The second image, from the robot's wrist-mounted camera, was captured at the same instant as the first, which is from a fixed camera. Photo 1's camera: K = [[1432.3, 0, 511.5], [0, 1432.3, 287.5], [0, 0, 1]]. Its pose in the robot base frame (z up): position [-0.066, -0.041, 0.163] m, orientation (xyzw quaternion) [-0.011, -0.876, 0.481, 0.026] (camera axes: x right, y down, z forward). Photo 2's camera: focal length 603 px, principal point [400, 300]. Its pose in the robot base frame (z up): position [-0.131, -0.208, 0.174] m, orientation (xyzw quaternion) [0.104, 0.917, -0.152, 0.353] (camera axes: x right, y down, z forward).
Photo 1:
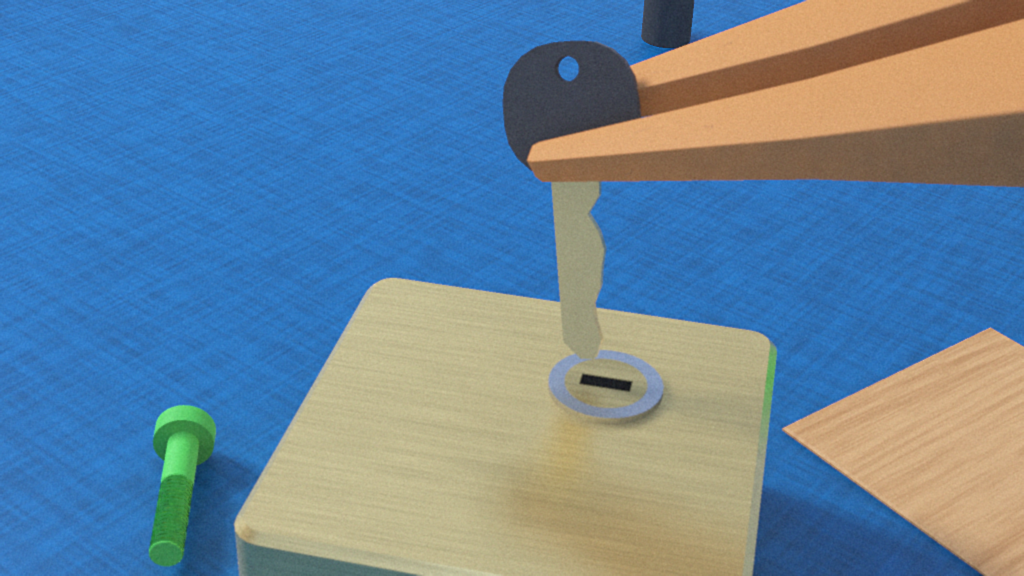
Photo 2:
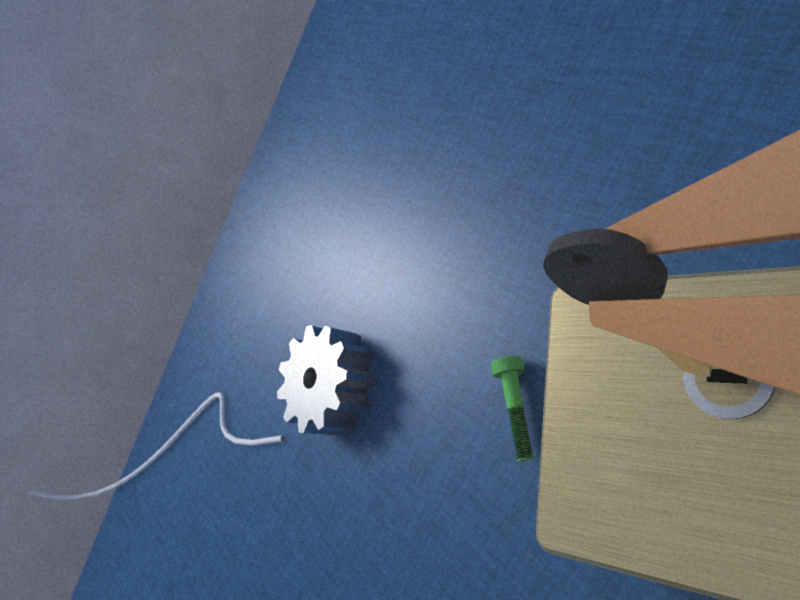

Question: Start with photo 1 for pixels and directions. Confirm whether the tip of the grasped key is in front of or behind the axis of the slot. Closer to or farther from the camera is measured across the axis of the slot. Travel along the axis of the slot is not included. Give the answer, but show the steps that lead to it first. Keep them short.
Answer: Photo 1: tip at [589, 357], slot at [605, 382]
Photo 2: tip at [705, 371], slot at [726, 376]
Let g be the gap along the axis, d the offset away from photo 1's camera, and s the offset to the right in photo 1
s ≈ -3.1 mm
In photo 1 it looks 4.0 mm out along the axis: 0.81 g + 0.59 d = 4.0
In photo 2 it looks 0.8 mm across the axis (down is positive): -0.88 d - 0.47 s = 0.8
Solving: g = 4.4 mm, d = 0.7 mm
=> Behind
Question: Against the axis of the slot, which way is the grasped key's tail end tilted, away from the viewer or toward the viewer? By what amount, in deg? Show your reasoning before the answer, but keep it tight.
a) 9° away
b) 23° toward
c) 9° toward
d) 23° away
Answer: If it were straight, the grasped key would be seen about 55° from end-on
It's seen about 78° from end-on
Its tail end leans 78 - 55 = 23° away from the viewer, so its tip points toward the viewer
=> d
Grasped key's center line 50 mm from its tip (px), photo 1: [567, 54]
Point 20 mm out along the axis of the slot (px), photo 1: [614, 282]
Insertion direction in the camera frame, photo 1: [-0.03, 0.84, 0.54]
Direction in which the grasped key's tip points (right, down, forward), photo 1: [0.08, 0.99, 0.15]
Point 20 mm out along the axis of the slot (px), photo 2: [697, 364]
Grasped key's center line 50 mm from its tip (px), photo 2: [577, 245]
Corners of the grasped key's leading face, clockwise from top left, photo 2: [701, 367], [712, 366], [710, 376], [699, 376]
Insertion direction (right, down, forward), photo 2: [0.68, 0.20, 0.70]
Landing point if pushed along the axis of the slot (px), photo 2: [712, 374]
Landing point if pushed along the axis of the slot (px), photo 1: [587, 378]
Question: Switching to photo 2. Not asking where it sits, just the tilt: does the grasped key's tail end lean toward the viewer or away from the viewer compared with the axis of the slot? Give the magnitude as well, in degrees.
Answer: Away, 19°
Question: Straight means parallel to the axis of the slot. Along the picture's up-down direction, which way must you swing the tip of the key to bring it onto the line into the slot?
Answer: Upward
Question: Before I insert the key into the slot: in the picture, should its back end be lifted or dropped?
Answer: Dropped
